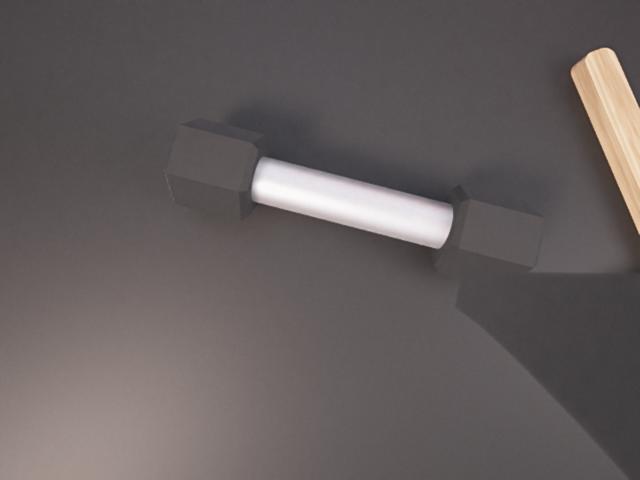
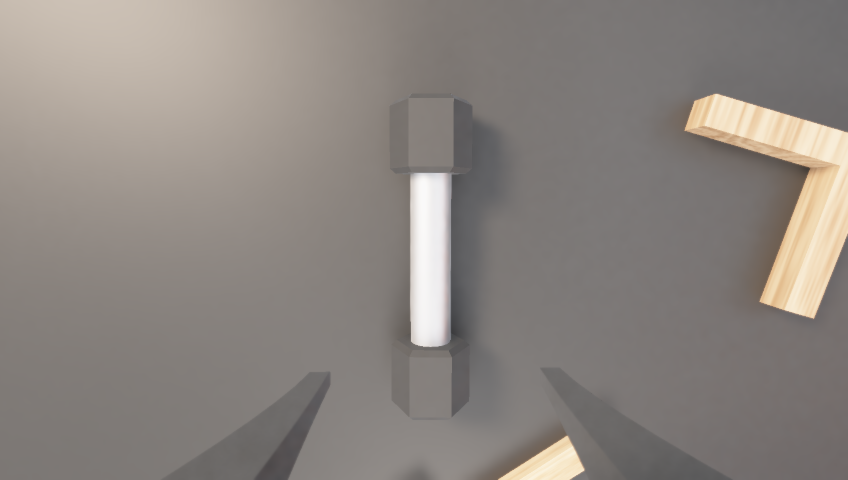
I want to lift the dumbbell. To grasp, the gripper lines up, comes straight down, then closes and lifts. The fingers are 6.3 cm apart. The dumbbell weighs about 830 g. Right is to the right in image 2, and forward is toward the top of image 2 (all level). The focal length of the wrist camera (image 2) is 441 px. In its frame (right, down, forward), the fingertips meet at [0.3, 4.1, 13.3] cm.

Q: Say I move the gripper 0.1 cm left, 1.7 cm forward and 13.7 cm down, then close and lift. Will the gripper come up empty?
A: No.
